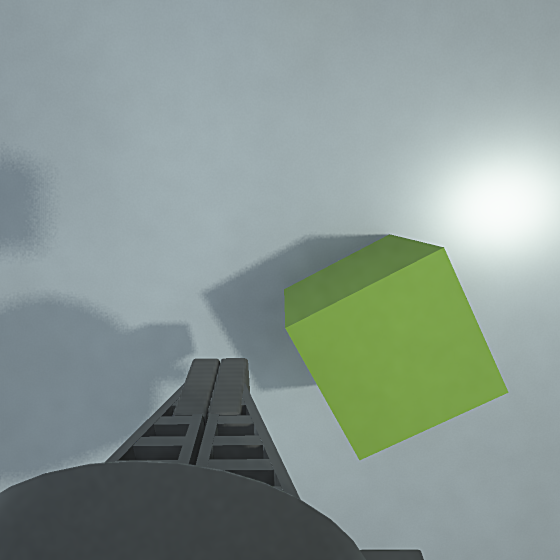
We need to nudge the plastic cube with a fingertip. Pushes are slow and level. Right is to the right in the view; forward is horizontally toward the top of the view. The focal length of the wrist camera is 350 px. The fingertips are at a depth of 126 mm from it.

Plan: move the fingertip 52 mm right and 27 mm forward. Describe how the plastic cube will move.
It slides, and turns clockwise by about 40° (seen from above).
